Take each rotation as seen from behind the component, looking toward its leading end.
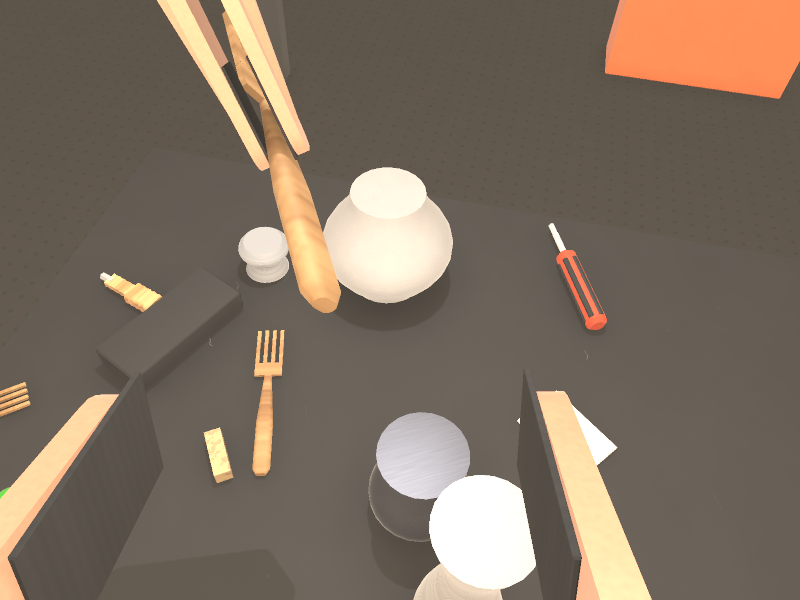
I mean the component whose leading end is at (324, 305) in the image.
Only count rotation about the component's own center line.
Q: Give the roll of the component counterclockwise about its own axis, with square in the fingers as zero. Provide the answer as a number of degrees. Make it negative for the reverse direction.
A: -18
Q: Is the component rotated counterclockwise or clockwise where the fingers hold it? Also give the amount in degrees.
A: Clockwise, 18°
